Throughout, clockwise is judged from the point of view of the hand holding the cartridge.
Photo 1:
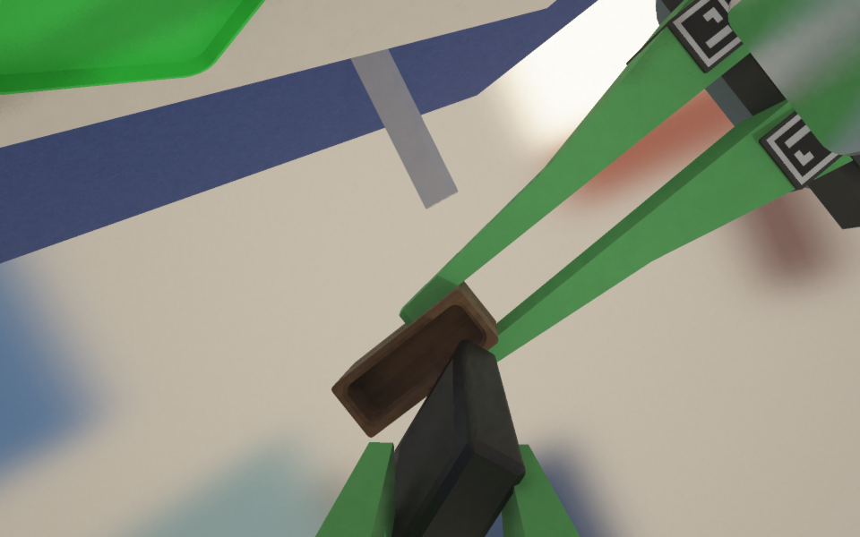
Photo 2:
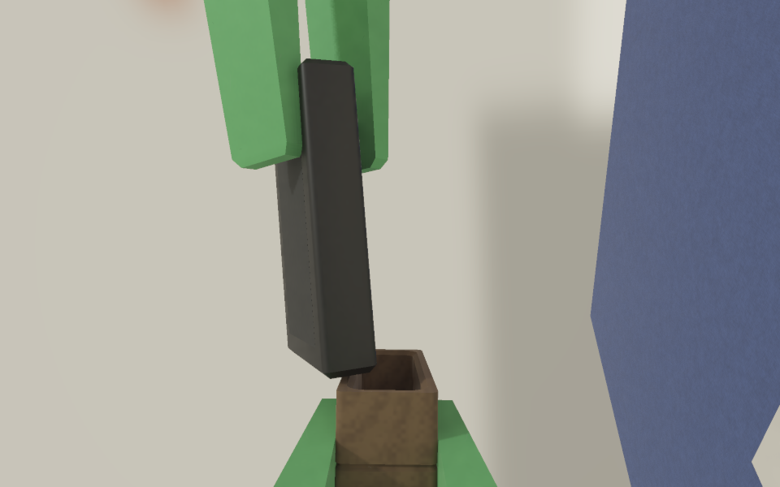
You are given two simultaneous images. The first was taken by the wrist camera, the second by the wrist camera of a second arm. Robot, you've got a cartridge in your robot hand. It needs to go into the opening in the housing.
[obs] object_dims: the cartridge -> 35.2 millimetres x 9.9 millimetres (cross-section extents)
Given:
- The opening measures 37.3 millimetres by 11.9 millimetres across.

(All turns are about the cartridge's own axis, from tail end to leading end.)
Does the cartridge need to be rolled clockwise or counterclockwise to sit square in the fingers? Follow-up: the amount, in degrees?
Counterclockwise, 30°
